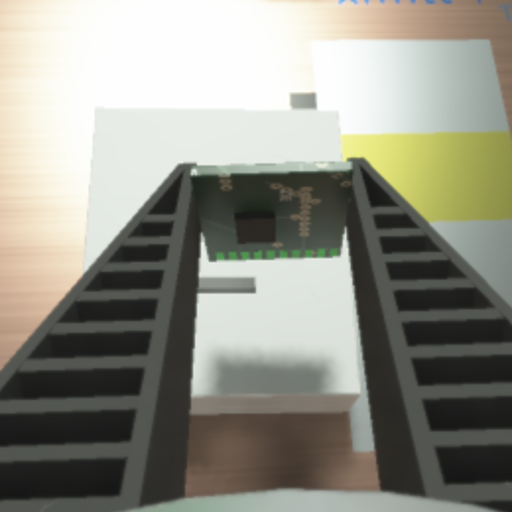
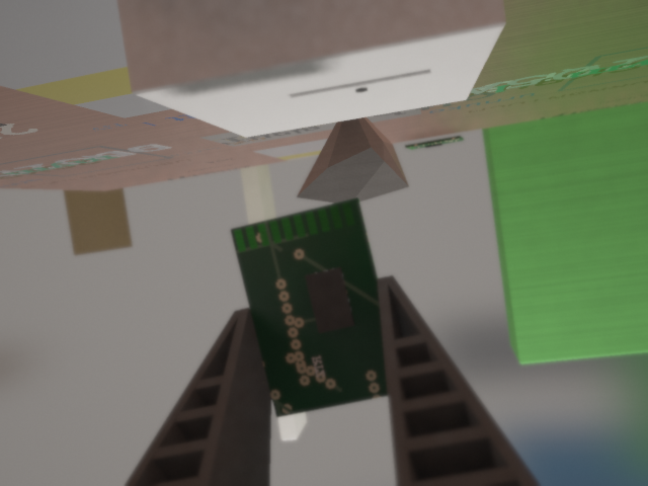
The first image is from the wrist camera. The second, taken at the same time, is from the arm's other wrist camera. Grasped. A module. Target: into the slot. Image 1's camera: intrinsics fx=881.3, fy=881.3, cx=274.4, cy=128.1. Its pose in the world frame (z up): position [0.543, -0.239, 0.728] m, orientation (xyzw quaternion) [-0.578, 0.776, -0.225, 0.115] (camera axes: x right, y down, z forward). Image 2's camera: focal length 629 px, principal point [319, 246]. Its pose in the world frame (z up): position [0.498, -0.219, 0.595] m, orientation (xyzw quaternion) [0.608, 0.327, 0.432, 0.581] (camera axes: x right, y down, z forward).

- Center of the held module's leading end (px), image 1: [274, 255]
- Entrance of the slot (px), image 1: [193, 285]
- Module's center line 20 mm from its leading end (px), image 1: [272, 204]
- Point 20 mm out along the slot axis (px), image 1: [193, 244]
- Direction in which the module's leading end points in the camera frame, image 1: [0.01, 0.48, 0.88]
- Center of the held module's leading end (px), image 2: [293, 213]
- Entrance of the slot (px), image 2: [359, 83]
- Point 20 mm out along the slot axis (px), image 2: [376, 210]
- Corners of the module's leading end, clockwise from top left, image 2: [229, 228], [357, 197], [358, 197], [232, 228]
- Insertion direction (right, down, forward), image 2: [-0.14, -0.99, -0.05]
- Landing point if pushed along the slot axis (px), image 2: [276, 96]
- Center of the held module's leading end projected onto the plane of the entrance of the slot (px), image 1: [266, 292]
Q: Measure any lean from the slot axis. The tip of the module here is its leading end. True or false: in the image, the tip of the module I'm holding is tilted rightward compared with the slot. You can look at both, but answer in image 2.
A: False
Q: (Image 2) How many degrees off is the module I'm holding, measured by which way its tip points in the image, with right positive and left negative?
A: -5.3°
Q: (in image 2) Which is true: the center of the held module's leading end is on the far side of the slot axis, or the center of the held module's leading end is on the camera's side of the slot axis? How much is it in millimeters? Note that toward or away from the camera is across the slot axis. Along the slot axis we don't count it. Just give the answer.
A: 0.3 mm to the far side
